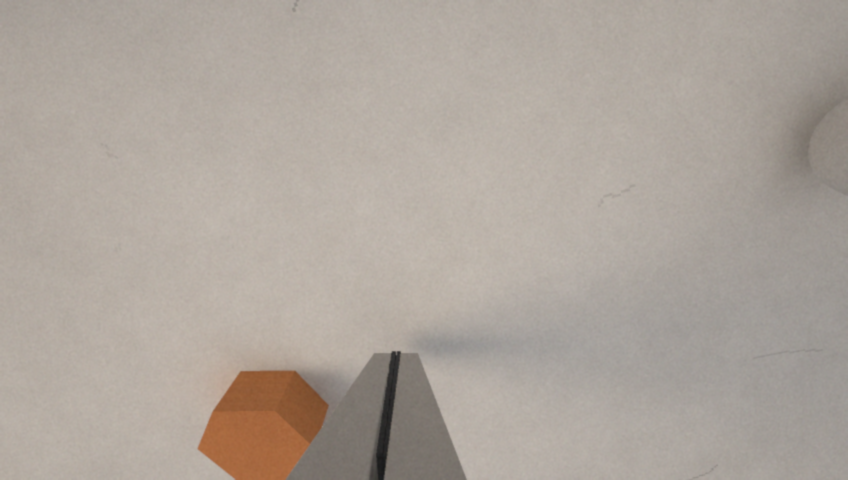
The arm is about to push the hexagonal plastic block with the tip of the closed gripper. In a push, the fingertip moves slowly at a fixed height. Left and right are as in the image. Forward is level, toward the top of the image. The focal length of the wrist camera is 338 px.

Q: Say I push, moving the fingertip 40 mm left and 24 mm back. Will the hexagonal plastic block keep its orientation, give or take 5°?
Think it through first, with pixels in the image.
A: The push goes from (397, 363) to (280, 418).
In the image, it goes mostly left.
The center of mass is at (267, 425).
The push's line passes through the center of mass.
Pushing left, through the center of mass, slides it with almost no turn.
Answer: Yes.

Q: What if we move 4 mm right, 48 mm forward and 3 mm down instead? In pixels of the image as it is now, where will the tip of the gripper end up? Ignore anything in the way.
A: (408, 208)

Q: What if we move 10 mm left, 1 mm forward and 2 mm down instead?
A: (366, 354)

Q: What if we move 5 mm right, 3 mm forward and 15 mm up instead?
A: (411, 396)

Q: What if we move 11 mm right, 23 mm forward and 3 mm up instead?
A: (433, 305)

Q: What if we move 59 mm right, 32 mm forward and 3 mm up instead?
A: (624, 275)
